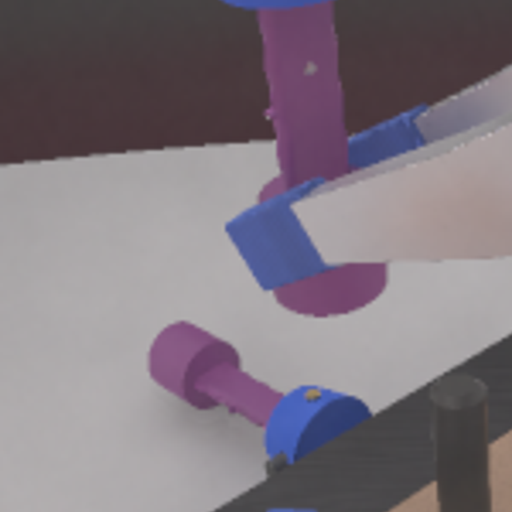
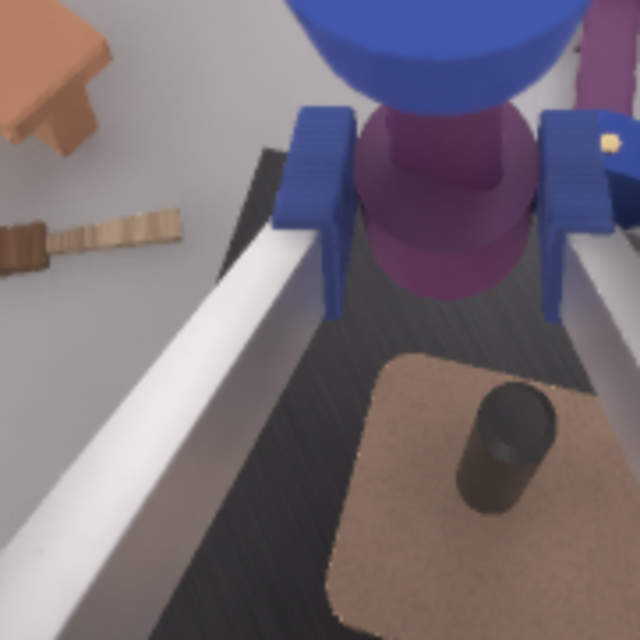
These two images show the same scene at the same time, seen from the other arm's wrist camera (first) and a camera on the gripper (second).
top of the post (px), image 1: x=457, y=384
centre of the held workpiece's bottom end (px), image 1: x=330, y=282
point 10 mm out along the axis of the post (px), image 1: x=455, y=346
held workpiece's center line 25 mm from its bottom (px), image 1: x=316, y=180
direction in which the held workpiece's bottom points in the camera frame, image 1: [0.03, 0.74, 0.67]
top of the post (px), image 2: x=518, y=419
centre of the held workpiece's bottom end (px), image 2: x=447, y=218
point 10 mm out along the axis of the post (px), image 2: x=527, y=401
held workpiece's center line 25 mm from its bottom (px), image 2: x=446, y=153
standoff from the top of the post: 27.3 mm
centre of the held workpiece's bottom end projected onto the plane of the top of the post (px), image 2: x=435, y=283
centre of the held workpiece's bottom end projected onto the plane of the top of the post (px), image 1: x=343, y=387
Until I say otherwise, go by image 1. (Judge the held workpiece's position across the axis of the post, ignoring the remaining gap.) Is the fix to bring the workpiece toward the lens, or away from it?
Toward the lens, 3.2 mm.
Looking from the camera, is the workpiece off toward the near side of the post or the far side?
Far side
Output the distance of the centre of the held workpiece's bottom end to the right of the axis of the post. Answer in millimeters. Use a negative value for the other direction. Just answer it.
-25.3
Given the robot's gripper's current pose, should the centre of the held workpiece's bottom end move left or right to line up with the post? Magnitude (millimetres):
25.3 mm right
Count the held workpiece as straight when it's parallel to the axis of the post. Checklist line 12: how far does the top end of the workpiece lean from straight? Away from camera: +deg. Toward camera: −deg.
-6.3°
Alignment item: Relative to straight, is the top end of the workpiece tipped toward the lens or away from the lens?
The top end is tipped 6.3° toward the lens.
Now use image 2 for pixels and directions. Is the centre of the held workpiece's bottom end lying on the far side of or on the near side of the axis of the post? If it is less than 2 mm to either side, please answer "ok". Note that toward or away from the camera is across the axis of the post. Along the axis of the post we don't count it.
far side
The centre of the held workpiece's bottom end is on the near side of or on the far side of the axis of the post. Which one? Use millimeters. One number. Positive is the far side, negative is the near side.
16.7
